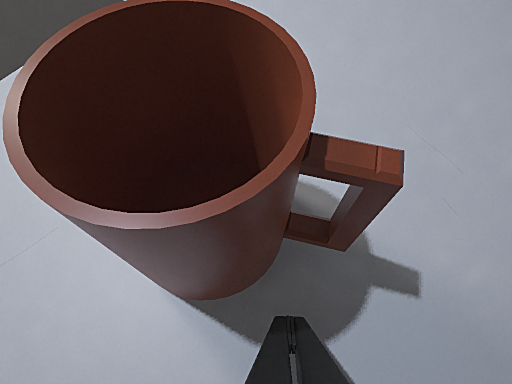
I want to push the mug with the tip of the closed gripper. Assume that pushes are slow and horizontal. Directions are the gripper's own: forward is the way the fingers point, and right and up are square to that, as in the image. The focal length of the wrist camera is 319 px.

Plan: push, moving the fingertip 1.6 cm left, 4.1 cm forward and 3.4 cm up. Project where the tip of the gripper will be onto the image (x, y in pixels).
[254, 204]

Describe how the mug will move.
It slides, and turns counterclockwise by about 20° (seen from above).
